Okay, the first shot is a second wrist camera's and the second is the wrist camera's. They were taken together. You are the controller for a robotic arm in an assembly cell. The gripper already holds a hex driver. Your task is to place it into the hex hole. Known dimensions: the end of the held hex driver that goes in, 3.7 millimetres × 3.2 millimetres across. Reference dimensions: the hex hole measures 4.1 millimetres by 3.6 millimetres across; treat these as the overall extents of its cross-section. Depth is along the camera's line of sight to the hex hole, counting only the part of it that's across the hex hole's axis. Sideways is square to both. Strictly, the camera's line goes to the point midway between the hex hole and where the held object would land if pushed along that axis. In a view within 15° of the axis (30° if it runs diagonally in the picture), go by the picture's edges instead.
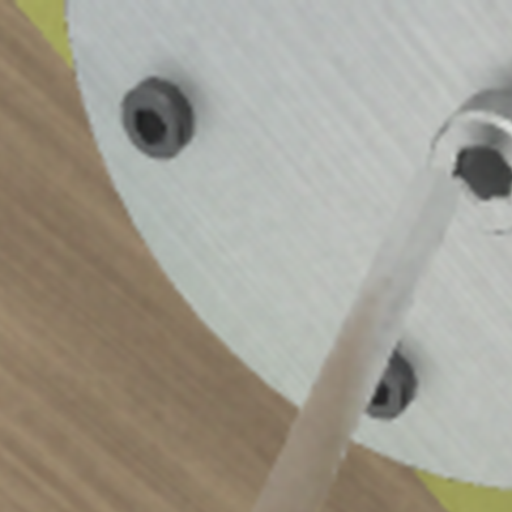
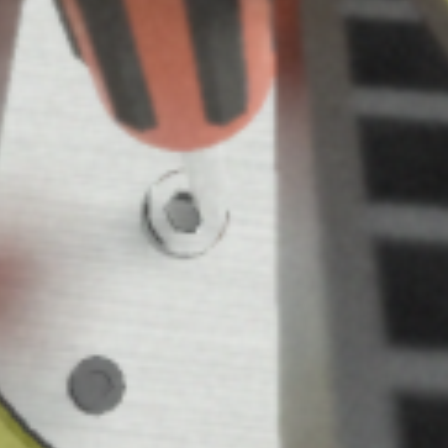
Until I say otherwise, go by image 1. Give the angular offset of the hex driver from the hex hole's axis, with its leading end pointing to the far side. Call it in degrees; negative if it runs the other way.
-2.6
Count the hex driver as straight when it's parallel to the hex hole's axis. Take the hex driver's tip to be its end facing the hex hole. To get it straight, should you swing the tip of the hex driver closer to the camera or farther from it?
farther
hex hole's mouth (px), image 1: (483, 176)
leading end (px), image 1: (438, 185)
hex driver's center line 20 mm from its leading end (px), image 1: (330, 415)
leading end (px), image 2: (212, 204)
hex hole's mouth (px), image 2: (187, 210)
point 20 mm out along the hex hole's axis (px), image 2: (229, 173)
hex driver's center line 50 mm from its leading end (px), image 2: (182, 61)
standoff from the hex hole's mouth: 3.5 mm
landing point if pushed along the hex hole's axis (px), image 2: (205, 210)
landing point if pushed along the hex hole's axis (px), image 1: (464, 157)
